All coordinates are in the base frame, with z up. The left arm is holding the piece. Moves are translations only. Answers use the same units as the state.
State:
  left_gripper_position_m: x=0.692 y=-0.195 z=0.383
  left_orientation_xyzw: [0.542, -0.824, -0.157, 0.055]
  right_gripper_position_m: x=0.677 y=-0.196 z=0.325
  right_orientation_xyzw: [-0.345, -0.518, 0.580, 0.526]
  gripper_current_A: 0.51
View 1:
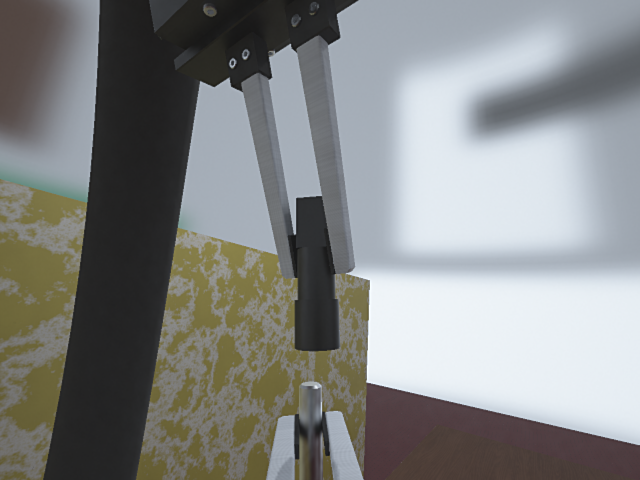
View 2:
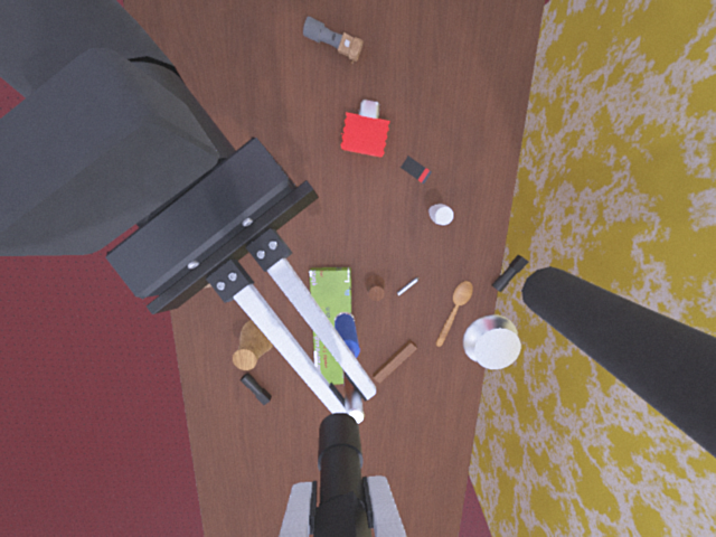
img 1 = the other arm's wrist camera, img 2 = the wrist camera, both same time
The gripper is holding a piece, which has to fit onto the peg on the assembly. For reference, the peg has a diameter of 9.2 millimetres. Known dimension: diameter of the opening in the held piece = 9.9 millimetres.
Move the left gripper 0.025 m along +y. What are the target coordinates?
x=0.692 y=-0.170 z=0.383
